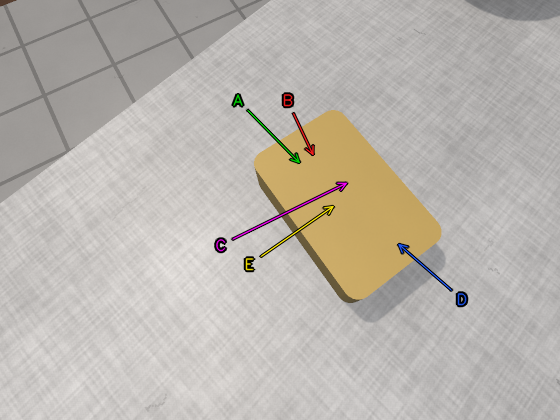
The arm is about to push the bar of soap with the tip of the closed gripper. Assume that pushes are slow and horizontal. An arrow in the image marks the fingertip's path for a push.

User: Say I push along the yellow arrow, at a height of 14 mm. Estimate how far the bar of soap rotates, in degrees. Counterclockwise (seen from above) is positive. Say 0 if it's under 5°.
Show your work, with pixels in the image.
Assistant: The push goes from (260, 256) to (332, 206).
In the image, it goes mostly right.
The center of mass is at (341, 203).
The push's line passes through the center of mass.
Pushing right, through the center of mass, slides it with almost no turn.
Answer: 0
